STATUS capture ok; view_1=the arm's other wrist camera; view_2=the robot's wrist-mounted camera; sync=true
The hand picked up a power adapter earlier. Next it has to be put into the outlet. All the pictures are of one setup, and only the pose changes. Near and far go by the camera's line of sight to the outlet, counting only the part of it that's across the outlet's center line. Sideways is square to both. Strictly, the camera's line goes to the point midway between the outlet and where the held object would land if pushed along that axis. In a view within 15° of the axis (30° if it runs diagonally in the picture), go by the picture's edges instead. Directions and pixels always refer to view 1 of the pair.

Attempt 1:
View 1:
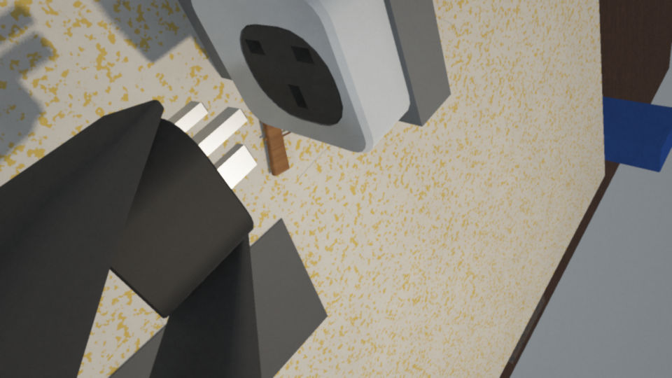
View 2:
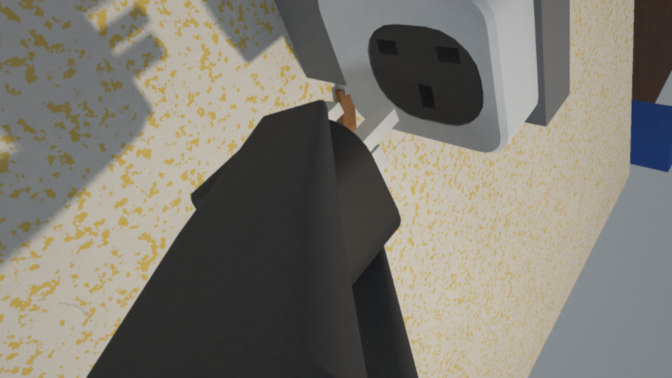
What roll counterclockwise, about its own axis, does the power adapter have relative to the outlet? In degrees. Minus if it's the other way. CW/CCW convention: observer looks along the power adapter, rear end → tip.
7
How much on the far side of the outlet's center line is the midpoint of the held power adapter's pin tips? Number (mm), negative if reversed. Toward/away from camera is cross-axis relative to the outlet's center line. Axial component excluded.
5.2
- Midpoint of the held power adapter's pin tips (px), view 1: (235, 134)
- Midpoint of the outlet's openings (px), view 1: (289, 77)
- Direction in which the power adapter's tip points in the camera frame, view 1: [0.62, -0.67, 0.40]
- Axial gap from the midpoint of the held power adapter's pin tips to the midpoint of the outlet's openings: 23.9 mm

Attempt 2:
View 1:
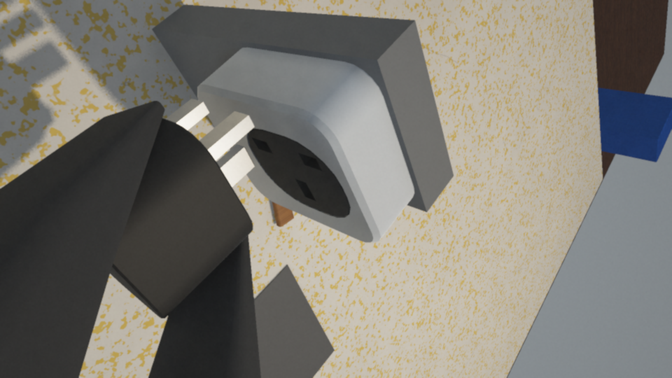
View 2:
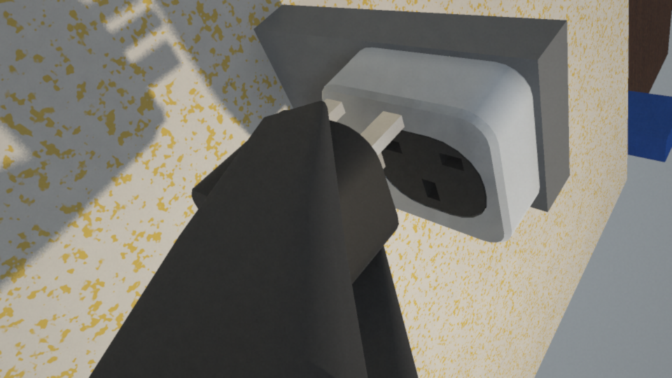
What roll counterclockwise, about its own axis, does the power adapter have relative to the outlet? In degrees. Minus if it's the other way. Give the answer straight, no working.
0
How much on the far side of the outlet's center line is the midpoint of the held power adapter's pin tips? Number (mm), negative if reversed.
-2.5
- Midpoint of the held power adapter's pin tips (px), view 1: (236, 136)
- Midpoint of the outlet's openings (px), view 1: (296, 174)
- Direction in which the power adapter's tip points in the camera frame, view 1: [0.62, -0.66, 0.43]
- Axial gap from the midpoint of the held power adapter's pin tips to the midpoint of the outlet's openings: 5.7 mm

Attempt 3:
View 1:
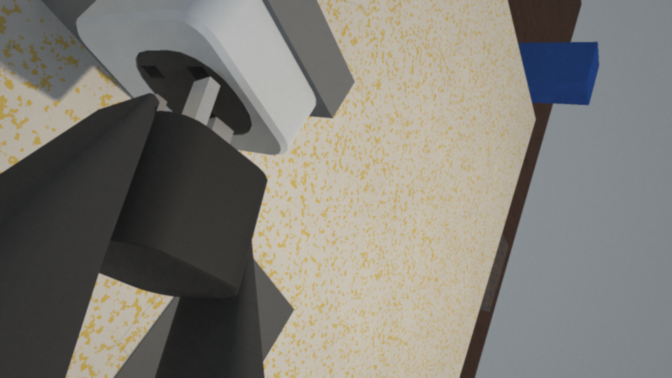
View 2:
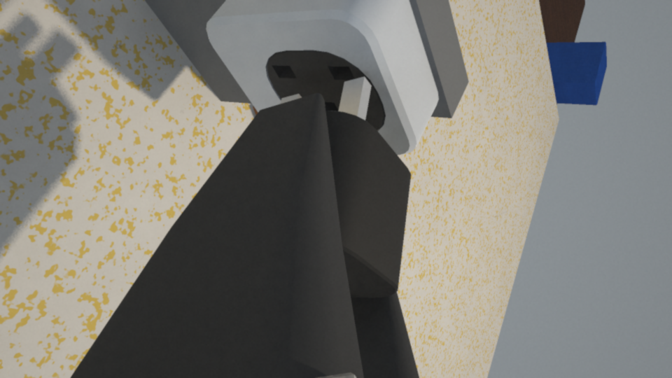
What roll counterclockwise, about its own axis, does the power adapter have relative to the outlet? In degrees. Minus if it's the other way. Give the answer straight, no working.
6
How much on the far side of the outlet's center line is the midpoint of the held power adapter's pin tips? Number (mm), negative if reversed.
-8.4
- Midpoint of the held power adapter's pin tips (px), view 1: (204, 110)
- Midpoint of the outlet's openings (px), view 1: (193, 95)
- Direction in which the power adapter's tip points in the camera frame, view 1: [0.17, -0.88, 0.45]
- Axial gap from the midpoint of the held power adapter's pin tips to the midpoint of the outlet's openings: 5.7 mm

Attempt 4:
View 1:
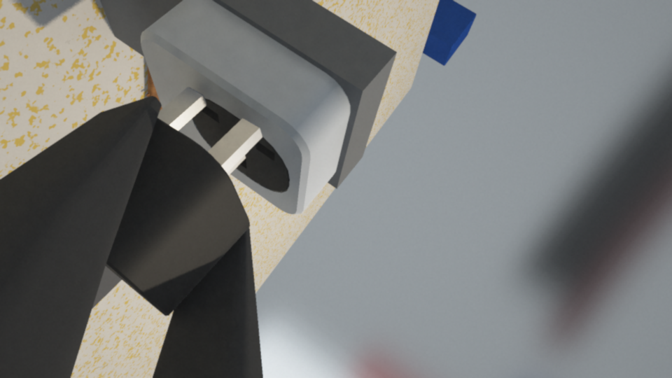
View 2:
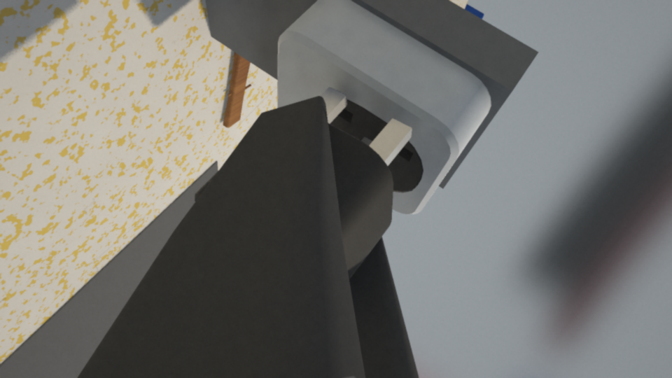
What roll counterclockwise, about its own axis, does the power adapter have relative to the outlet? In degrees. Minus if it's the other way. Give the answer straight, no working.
13
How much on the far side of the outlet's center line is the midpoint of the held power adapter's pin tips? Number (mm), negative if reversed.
-11.2
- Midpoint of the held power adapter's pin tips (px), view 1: (233, 131)
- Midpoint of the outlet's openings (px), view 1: (238, 147)
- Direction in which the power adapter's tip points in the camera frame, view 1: [0.59, -0.70, 0.40]
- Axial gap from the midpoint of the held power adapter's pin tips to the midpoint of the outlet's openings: 1.8 mm
